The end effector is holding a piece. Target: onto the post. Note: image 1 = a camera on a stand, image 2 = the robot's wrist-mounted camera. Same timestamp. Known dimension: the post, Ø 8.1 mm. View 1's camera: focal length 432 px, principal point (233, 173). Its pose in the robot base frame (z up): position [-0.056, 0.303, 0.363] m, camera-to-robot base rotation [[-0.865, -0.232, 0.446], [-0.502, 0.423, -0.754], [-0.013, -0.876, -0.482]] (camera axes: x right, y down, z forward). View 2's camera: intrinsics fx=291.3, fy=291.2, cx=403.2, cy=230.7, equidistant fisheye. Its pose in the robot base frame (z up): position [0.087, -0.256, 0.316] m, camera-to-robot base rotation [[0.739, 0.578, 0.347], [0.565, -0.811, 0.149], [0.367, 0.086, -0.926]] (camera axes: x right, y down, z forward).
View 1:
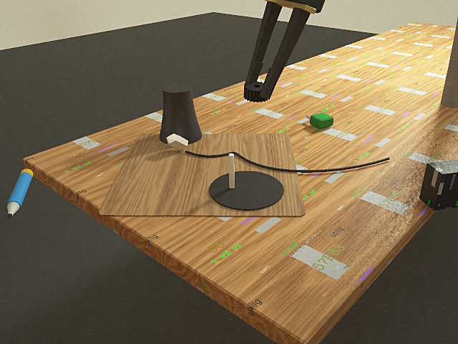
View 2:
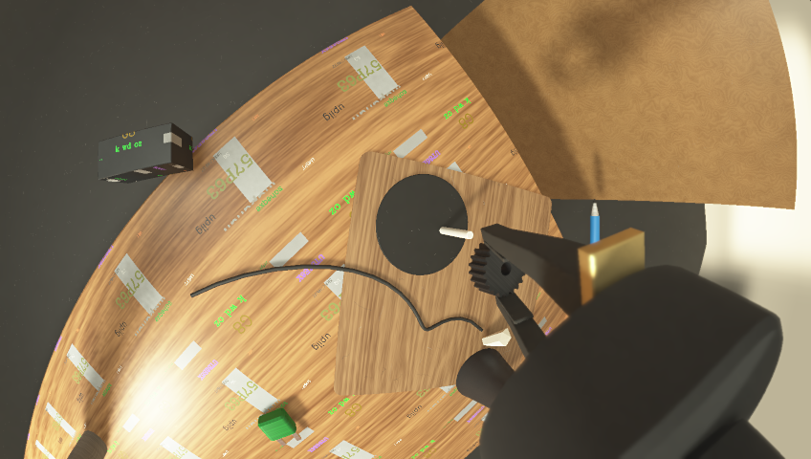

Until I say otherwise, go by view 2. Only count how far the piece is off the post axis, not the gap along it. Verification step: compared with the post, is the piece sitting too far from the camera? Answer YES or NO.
NO

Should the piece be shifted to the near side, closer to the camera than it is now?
No

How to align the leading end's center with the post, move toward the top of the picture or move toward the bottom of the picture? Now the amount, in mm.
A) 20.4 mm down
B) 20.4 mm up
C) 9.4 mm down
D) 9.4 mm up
B

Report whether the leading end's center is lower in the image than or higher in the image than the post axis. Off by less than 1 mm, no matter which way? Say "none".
lower
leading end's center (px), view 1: (256, 97)
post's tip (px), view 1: (231, 154)
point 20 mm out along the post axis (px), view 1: (231, 142)
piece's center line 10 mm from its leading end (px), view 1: (256, 90)
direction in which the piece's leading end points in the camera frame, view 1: [-0.02, 0.84, 0.55]
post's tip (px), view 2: (470, 235)
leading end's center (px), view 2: (490, 266)
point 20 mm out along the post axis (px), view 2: (482, 237)
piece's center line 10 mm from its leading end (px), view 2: (499, 267)
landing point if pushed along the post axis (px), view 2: (435, 249)
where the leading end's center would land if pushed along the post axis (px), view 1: (255, 149)
